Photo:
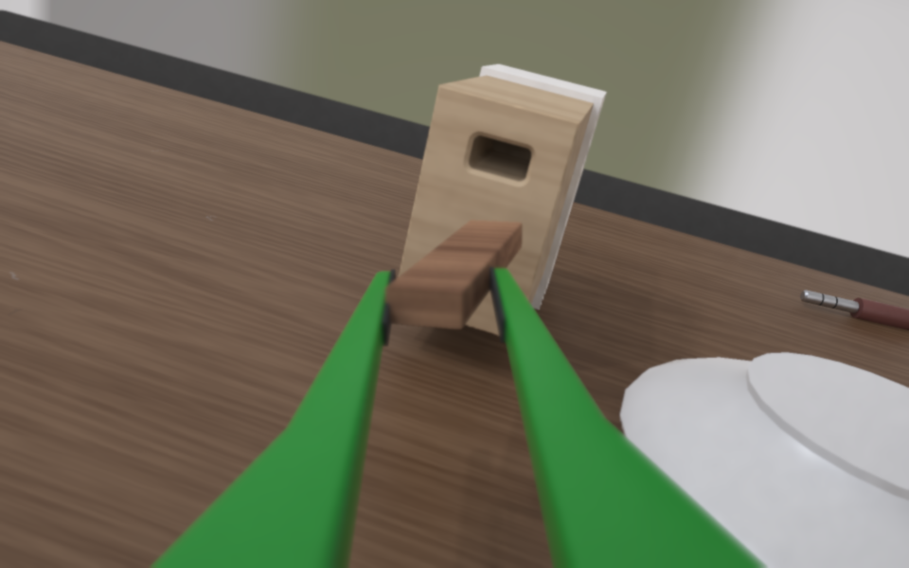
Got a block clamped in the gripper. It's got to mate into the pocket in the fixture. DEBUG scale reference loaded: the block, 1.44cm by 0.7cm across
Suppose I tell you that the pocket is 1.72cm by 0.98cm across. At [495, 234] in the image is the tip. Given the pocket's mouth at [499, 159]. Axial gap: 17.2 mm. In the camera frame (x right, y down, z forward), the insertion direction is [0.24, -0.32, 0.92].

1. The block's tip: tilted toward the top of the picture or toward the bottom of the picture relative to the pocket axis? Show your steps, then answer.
Tip at [495, 234]
50 mm back along its center line: [446, 284]
If it were straight, that would be at [449, 296]
The difference has a component of 12.1 px toward the top of the picture
At about 4.73 px/mm, that's 12.1 / 4.73 = 2.6 mm
Its tail end leans asin(2.6 / 50) = 3° that way, so its tip points toward the bottom of the picture
Answer: down
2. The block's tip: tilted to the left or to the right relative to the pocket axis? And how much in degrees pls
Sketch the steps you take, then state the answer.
Tip at [495, 234]
50 mm back along its center line: [446, 284]
If it were straight, that would be at [449, 296]
The difference has a component of 2.6 px to the left
At about 4.87 px/mm, that's 2.6 / 4.87 = 0.5 mm
Its tail end leans asin(0.5 / 50) = 1° that way, so its tip points to the right
Answer: 1° right
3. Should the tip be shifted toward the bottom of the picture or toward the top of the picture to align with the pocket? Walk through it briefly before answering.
Tip at [495, 234], pocket at [499, 159]
Gap along the axis ≈ 17.2 mm
Pushed straight in, it lands at [506, 219]
Its miss has a component of 59.5 px toward the bottom of the picture
Scale that way ≈ 3.47 px/mm
Offset = 59.5 / 3.47 = 17.1 mm
Answer: up
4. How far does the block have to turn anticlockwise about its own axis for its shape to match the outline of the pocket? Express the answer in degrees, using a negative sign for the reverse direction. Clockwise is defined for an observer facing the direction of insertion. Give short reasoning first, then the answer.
Across its tip, its midline runs from [469, 232] to [522, 235]
Matched to the pocket, that would run from [469, 226] to [521, 241]
So it's rolled about 14° anticlockwise
Answer: -14
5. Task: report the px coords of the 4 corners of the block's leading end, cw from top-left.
[469, 219], [522, 222], [521, 248], [469, 245]
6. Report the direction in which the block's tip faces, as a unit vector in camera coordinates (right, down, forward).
[0.25, -0.27, 0.93]
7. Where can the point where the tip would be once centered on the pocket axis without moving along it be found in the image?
[487, 169]
